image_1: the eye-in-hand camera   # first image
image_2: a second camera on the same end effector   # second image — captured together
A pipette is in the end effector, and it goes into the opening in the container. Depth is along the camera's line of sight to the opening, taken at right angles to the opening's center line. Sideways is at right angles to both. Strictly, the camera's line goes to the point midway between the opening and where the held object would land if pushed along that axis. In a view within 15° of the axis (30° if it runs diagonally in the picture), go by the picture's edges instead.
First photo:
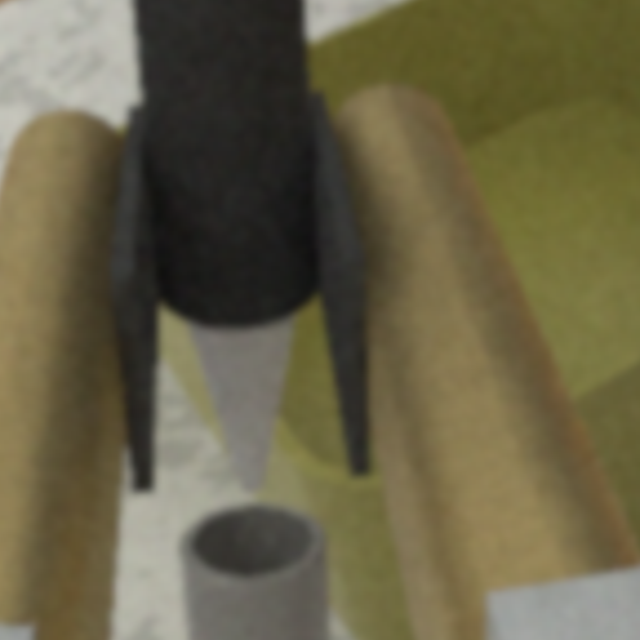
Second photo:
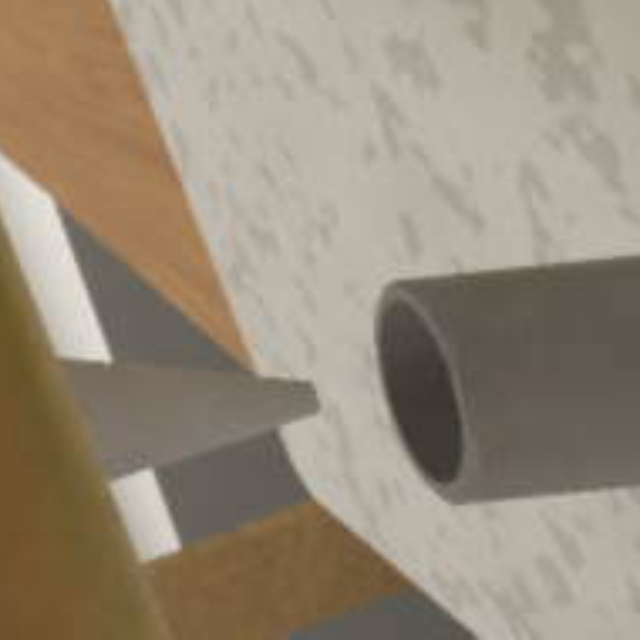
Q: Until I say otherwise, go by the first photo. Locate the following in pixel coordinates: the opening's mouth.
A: (252, 541)
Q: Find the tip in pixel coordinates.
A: (252, 486)
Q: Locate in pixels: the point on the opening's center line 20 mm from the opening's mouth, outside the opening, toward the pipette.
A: (241, 375)
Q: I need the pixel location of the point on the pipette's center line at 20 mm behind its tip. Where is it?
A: (240, 312)
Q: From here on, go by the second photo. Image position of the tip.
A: (313, 397)
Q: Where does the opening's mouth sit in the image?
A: (418, 390)
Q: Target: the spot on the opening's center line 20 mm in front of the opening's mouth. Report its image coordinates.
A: (116, 421)
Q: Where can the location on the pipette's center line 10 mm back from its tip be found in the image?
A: (162, 413)
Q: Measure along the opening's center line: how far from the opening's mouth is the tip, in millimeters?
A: 7 mm
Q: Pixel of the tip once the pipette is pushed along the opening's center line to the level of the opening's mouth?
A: (419, 386)
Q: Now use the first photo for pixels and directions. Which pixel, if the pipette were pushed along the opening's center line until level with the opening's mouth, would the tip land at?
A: (255, 540)
